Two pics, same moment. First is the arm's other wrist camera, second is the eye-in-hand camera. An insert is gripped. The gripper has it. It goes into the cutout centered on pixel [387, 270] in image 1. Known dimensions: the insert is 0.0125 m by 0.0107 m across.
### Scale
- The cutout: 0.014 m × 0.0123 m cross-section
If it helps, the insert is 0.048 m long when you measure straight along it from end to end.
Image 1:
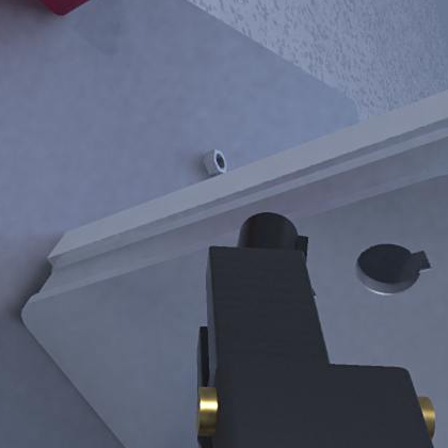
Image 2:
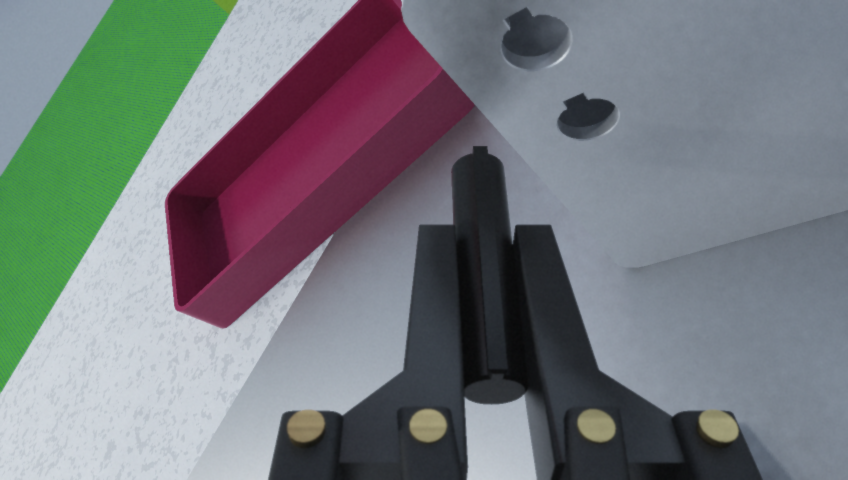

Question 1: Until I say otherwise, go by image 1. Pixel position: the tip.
(268, 234)

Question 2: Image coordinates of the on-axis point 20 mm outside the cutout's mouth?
(378, 338)

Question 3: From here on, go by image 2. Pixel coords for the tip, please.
(477, 169)

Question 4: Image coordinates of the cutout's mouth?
(536, 44)

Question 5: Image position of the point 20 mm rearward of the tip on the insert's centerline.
(483, 248)

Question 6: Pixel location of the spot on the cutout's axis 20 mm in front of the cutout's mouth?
(547, 130)

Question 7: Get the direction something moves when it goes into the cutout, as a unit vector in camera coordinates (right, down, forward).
[0.00, -0.86, 0.51]

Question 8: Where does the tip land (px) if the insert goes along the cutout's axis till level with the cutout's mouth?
(475, 132)

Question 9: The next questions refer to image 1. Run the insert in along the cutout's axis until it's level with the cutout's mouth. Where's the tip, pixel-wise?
(279, 205)

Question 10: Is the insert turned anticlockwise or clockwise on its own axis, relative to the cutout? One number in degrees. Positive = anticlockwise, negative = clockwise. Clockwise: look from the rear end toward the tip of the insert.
-35.0

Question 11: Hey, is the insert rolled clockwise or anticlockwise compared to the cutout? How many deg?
35.0° clockwise

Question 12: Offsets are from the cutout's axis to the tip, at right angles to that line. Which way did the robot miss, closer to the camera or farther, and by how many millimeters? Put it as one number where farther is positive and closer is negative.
-9.6 mm

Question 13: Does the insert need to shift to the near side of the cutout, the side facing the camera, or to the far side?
far

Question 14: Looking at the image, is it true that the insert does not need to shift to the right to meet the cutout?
No

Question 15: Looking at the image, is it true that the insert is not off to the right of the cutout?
Yes

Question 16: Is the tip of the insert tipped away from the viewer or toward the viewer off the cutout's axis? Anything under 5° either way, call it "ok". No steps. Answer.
ok

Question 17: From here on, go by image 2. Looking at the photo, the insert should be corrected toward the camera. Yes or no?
Yes

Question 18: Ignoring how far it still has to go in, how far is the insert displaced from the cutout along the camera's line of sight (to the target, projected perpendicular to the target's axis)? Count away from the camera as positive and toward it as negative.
+21.4 mm
